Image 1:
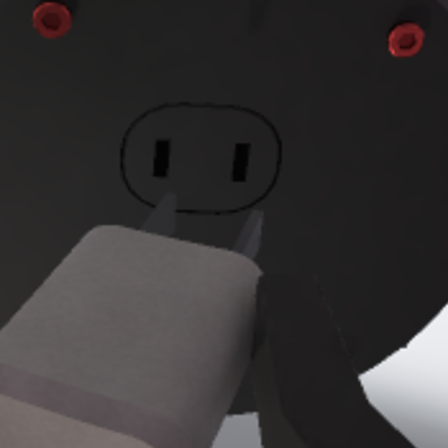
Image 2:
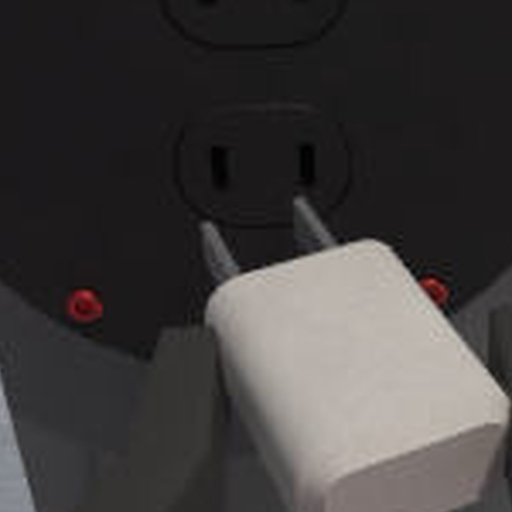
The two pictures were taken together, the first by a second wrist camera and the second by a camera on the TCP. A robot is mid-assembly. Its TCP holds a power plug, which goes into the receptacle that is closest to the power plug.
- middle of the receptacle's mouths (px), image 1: x=201, y=160
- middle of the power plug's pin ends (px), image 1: x=213, y=219
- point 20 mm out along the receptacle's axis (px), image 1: x=207, y=234
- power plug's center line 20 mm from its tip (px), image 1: x=166, y=296
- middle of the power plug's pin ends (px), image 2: x=253, y=228
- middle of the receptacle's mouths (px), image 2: x=263, y=167
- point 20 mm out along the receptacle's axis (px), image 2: x=260, y=242
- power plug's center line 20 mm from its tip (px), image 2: x=308, y=316
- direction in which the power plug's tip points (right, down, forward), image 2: [-0.41, -0.41, 0.81]
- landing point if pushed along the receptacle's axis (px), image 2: x=255, y=167
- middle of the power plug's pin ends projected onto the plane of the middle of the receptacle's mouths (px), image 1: x=207, y=161
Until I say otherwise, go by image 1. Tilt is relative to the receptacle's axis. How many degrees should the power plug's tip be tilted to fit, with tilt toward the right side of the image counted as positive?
-19°
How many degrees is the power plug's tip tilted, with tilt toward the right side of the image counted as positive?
19°
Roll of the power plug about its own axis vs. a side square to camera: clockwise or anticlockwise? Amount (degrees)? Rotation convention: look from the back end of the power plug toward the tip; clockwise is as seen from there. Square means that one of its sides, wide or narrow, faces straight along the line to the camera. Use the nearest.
22 degrees anticlockwise
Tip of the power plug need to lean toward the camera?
Yes
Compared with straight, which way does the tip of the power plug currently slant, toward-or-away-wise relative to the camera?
Away from the camera
